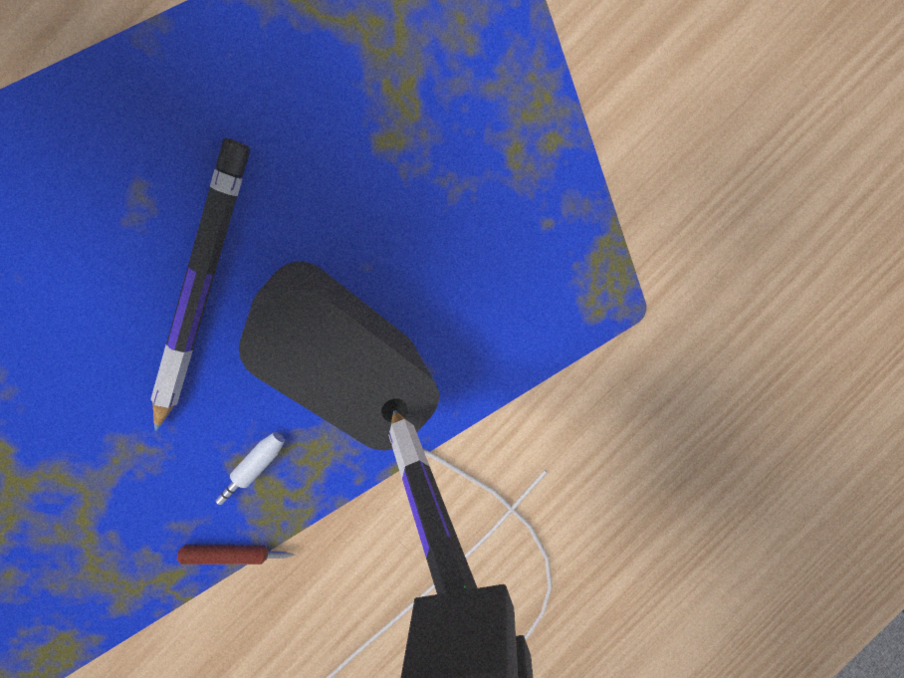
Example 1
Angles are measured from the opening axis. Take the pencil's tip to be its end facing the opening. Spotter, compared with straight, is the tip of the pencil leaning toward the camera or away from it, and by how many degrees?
Toward the camera, 3°
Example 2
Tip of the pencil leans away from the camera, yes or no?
No
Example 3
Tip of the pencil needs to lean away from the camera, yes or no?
Yes
